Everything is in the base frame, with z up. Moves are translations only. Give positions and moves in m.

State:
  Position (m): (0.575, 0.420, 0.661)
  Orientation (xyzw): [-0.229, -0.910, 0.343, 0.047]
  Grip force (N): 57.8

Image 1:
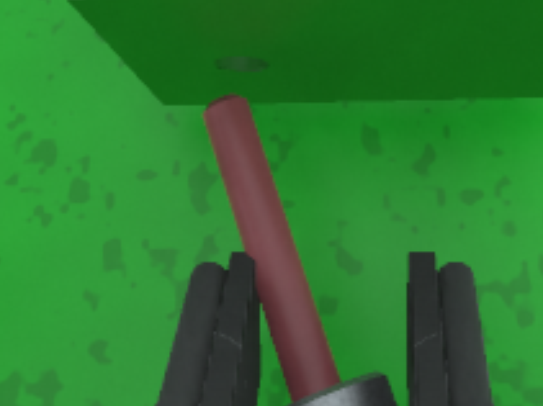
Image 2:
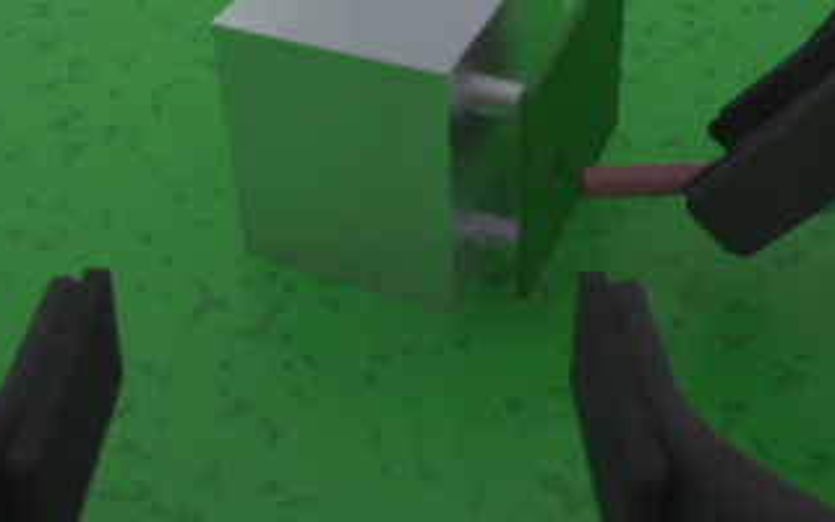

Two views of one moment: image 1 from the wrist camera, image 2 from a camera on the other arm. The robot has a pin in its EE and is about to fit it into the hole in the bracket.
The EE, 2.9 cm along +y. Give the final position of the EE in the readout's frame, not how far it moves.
(0.575, 0.449, 0.661)
